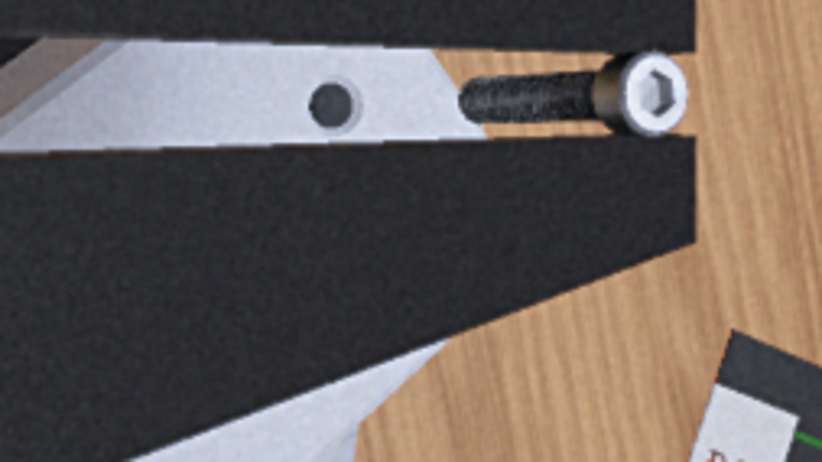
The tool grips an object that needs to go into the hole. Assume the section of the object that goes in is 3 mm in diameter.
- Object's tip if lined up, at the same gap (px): (535, 108)
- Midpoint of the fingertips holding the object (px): (665, 94)
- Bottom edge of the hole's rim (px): (334, 129)
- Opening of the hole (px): (334, 105)
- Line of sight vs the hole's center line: 24°
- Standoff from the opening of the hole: 30.7 mm
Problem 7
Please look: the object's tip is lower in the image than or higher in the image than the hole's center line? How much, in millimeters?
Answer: 0.4 mm higher
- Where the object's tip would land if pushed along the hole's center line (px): (283, 99)
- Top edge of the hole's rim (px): (334, 82)
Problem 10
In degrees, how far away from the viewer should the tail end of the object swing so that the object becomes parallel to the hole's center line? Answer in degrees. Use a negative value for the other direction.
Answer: -3
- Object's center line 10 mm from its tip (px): (568, 97)
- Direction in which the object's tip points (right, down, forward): [-0.63, 0.02, 0.78]
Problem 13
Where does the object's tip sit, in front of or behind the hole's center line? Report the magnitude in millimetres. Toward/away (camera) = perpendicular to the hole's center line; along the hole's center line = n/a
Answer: 4.0 mm in front
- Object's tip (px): (477, 100)
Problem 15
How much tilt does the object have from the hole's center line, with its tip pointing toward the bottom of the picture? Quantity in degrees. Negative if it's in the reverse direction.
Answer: 1
